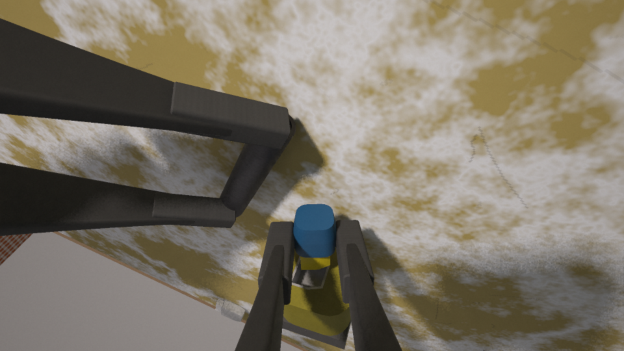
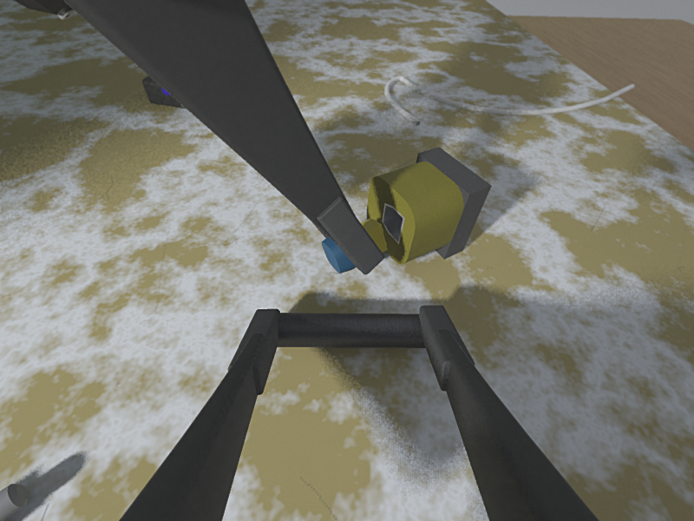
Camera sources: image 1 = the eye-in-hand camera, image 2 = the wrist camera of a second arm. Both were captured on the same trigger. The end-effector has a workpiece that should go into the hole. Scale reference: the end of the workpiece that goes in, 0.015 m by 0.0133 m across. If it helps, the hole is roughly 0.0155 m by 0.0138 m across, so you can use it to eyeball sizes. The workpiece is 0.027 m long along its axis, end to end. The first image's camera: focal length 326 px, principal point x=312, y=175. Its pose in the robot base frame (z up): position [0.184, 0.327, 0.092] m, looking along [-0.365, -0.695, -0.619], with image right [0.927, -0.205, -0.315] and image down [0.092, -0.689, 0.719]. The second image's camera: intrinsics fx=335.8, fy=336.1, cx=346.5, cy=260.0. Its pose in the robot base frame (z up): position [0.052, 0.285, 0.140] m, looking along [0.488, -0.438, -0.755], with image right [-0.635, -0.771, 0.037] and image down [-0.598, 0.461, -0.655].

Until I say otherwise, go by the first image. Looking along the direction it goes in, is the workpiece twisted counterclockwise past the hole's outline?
Yes.
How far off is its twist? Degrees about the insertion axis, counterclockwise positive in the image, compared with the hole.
+19.3
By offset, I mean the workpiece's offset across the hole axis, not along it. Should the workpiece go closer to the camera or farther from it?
Closer
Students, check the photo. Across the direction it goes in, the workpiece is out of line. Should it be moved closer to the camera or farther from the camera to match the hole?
Closer
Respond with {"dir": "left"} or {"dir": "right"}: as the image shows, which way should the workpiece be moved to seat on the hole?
{"dir": "left"}
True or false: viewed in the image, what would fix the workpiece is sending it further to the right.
False
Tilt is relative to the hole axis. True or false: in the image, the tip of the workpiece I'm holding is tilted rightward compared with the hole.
False
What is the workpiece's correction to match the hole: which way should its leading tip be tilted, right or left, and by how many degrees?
Right, 2.3 degrees
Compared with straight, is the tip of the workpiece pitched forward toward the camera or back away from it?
The tip is pitched forward toward the camera.
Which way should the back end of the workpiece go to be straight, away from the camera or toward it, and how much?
Toward the camera, 8.7 degrees.
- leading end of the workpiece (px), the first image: x=315, y=256
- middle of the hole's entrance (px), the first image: x=310, y=271
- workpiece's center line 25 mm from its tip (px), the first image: x=314, y=220
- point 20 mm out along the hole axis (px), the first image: x=308, y=251
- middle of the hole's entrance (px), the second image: x=392, y=221
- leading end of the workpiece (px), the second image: x=377, y=232
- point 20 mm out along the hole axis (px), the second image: x=357, y=235
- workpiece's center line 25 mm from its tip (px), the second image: x=334, y=255
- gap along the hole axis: 7 mm
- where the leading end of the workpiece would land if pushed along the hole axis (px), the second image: x=389, y=227
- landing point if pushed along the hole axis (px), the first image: x=316, y=263
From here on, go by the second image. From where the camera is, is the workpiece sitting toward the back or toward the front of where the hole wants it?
back
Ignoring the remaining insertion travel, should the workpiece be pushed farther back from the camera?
No.
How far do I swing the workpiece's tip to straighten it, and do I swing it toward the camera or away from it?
6.0°, away from the camera
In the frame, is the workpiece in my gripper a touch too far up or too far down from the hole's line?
down
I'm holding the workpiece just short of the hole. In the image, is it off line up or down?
down
